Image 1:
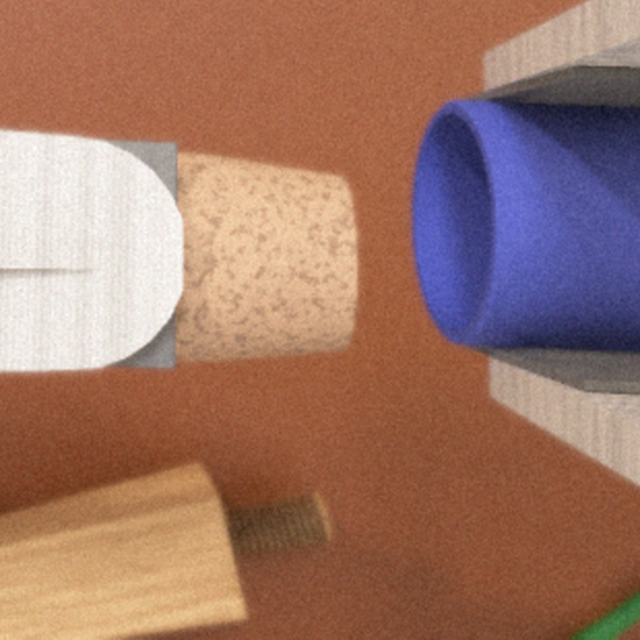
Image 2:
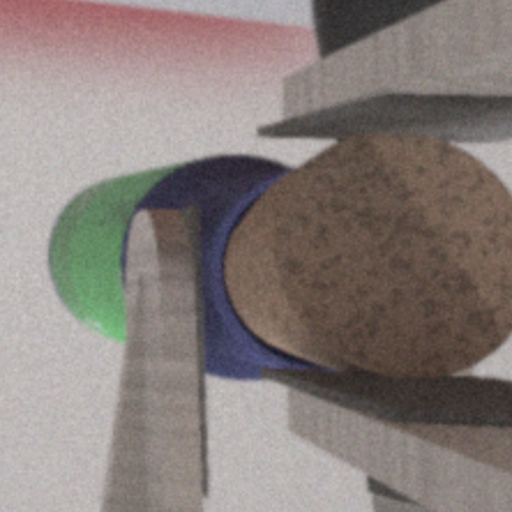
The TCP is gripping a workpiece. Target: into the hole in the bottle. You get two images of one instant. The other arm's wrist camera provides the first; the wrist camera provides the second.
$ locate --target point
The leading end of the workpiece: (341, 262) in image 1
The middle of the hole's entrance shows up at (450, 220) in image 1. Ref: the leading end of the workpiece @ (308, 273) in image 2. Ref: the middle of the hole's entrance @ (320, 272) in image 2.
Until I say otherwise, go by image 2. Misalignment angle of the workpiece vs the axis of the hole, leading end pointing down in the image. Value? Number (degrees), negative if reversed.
+6
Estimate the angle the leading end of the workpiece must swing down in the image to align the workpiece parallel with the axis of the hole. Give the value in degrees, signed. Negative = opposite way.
-6
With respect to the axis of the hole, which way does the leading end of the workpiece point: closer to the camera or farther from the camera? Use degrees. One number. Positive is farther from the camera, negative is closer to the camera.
0
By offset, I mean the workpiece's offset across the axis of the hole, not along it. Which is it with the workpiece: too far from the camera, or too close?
Too close to the camera, 4.8 mm.
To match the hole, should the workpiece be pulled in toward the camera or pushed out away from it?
Pushed out
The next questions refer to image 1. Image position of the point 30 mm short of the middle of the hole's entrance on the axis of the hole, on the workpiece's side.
(165, 209)
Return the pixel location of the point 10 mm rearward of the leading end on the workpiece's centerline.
(244, 258)
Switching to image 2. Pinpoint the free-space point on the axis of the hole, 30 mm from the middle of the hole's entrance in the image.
(419, 279)
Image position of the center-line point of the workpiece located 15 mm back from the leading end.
(354, 263)
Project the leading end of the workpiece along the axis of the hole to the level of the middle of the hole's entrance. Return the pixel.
(278, 271)
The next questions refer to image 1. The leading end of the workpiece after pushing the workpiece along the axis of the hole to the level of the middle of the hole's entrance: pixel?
(451, 266)
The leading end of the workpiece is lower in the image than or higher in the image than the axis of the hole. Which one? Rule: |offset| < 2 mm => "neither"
Lower
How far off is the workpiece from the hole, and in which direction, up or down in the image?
4.8 mm down
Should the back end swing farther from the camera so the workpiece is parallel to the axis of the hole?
No
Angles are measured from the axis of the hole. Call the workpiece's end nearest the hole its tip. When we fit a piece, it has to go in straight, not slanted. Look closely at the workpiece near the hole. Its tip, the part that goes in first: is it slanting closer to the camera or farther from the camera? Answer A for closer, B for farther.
A
